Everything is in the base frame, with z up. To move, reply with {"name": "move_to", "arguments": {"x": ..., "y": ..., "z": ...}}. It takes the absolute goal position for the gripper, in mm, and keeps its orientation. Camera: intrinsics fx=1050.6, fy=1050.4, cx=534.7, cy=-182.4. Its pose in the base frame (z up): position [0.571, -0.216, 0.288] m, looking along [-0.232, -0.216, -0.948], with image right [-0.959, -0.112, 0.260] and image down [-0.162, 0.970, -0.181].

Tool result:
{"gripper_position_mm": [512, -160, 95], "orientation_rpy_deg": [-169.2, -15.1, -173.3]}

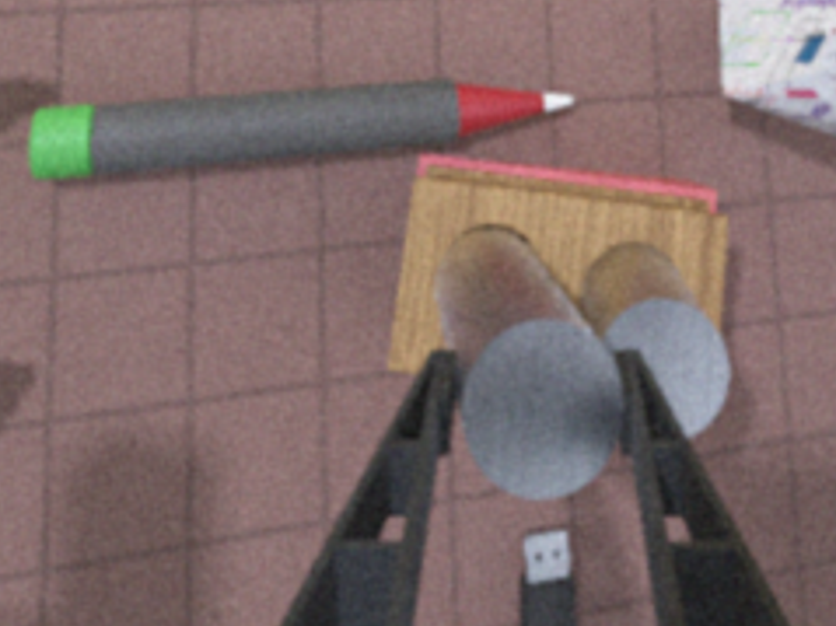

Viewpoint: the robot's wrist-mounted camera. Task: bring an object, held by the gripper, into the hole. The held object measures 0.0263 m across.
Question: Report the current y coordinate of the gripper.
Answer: -160 mm
